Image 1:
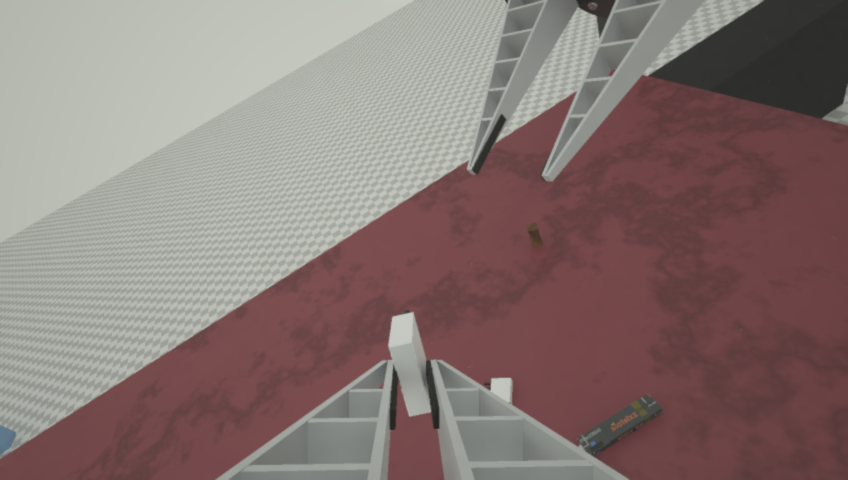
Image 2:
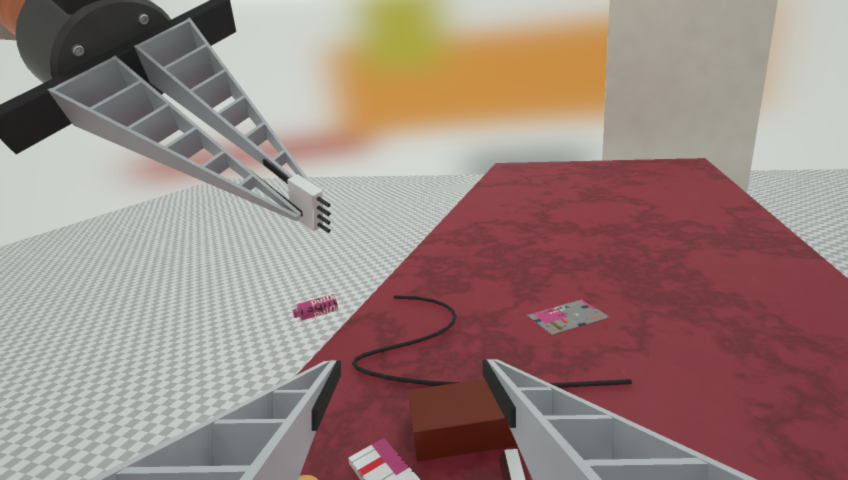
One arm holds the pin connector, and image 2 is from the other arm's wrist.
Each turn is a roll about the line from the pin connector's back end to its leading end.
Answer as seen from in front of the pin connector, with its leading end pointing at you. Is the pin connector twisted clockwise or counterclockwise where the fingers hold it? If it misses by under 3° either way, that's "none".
Clockwise

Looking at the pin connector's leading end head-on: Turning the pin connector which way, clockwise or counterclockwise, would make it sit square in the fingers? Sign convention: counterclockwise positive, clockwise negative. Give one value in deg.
14.7

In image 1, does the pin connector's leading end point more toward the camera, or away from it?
Away

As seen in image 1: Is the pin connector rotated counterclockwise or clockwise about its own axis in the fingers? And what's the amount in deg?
Counterclockwise, 14.7°

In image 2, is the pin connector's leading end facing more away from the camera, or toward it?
Toward
